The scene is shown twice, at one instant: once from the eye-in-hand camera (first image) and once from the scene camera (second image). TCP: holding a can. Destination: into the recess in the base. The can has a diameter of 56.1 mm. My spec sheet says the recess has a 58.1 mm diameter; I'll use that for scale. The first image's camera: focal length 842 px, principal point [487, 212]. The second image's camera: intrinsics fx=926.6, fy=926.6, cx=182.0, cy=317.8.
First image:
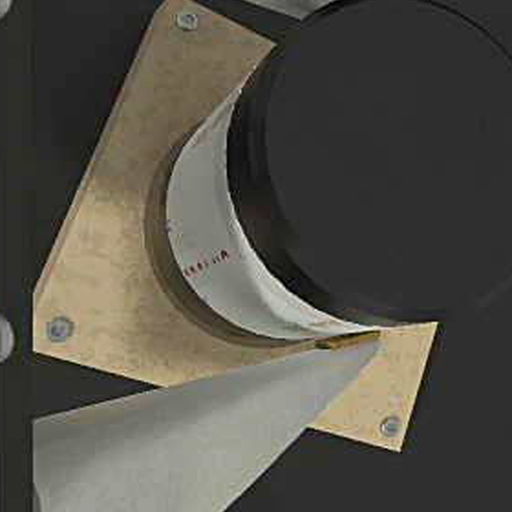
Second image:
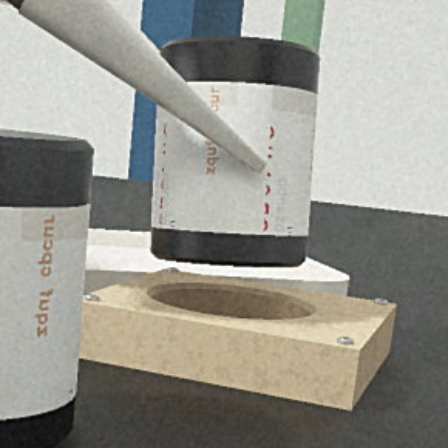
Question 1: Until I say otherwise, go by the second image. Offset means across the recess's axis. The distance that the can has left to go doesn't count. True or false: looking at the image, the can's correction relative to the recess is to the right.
True
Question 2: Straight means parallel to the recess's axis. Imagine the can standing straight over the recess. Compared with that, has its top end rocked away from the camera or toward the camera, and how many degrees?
Away from the camera, 4.9 degrees.
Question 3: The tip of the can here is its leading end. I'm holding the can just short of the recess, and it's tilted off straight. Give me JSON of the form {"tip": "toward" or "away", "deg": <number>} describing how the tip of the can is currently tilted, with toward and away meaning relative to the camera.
{"tip": "toward", "deg": 4.9}
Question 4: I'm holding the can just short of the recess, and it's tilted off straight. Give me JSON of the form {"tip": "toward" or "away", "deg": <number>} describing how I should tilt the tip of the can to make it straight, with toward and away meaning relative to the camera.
{"tip": "away", "deg": 4.9}
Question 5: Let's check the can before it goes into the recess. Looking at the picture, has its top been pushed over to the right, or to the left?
Left
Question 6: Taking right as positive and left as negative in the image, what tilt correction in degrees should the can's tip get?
-2.8°
